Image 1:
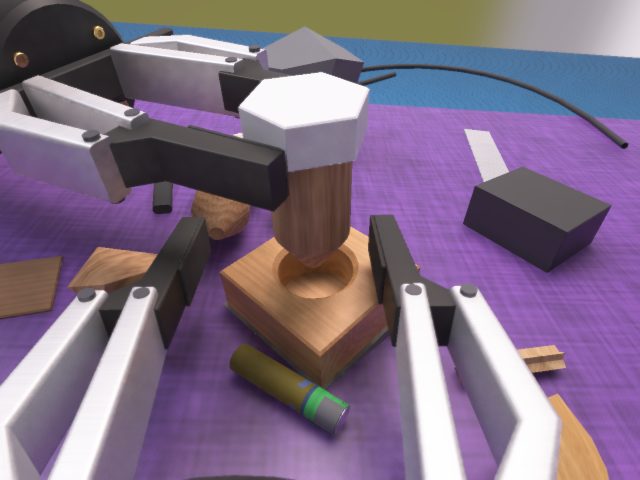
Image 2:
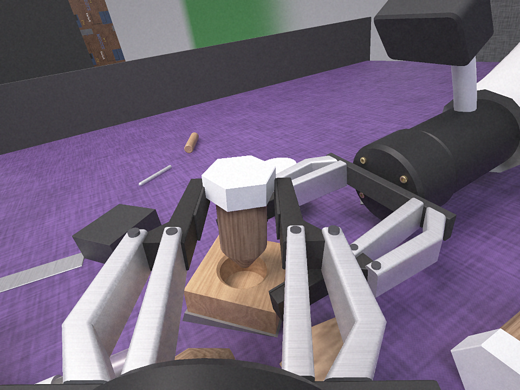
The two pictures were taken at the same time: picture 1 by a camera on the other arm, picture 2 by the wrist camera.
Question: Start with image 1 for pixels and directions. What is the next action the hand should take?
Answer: It's lined up and straight, so slide it straight in.

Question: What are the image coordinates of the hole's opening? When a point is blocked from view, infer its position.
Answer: (315, 265)

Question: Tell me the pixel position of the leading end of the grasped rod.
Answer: (313, 261)

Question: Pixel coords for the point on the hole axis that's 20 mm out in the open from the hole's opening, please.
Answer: (313, 227)

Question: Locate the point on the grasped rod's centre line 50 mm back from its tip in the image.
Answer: (307, 147)

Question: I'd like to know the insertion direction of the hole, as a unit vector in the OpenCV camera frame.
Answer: [0.03, 0.74, 0.67]

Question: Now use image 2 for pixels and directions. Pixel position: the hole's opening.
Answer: (243, 267)

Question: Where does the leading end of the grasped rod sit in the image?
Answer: (244, 264)

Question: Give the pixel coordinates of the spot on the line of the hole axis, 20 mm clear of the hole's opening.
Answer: (242, 243)

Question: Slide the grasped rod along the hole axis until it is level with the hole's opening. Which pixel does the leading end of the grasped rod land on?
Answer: (245, 267)

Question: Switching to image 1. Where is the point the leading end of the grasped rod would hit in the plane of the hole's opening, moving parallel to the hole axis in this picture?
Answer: (313, 267)

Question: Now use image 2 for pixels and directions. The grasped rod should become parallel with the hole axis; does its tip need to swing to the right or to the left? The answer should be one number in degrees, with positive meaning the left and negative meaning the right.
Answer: 0

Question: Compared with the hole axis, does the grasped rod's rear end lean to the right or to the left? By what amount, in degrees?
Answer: 0°

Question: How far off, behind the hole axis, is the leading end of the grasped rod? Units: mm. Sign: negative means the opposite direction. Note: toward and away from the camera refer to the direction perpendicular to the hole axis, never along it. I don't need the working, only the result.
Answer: -0.3

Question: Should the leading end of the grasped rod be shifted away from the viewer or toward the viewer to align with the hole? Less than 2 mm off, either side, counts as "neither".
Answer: neither
